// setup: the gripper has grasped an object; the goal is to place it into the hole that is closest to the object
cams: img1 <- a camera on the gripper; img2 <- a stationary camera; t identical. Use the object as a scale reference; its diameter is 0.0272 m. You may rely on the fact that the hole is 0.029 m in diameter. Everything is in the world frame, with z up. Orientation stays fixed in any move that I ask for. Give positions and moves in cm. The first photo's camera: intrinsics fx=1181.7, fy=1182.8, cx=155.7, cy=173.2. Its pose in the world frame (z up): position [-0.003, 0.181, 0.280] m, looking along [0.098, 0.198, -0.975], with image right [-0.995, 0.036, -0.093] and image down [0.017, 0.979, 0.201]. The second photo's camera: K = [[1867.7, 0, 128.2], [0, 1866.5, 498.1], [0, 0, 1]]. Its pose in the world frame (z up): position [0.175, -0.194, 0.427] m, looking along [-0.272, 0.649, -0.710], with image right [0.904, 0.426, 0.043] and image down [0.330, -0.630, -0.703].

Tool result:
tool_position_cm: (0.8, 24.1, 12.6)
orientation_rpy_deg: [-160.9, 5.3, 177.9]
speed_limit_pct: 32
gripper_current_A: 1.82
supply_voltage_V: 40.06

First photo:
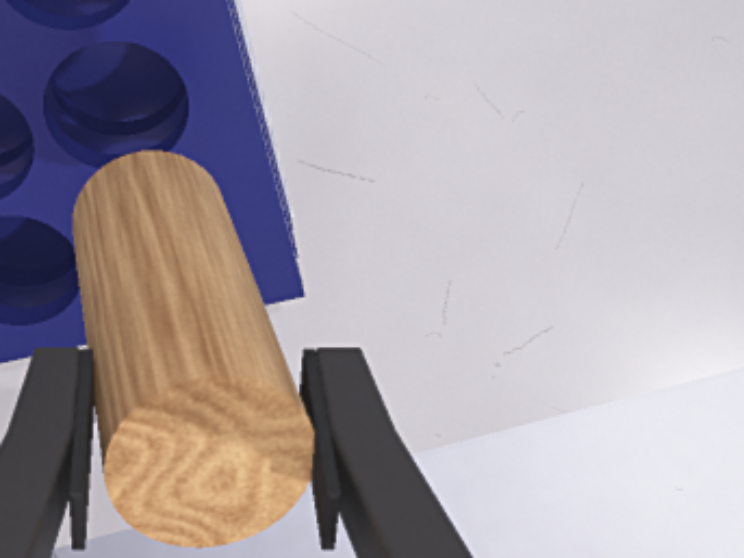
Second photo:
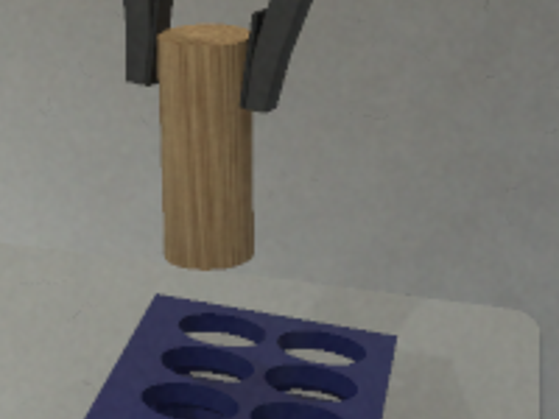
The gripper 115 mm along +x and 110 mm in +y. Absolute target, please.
(12.3, 35.1, 12.6)
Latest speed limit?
32%
